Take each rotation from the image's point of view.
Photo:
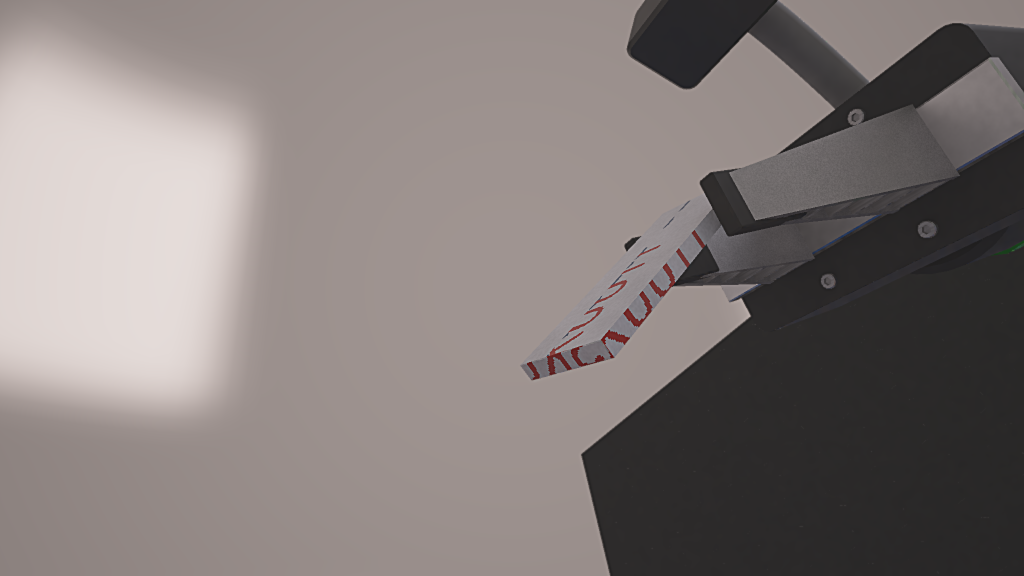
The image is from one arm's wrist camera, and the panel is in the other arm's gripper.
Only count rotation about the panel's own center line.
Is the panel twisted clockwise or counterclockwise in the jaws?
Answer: Clockwise

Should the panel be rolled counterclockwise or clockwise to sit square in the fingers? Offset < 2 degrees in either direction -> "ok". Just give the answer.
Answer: Counterclockwise
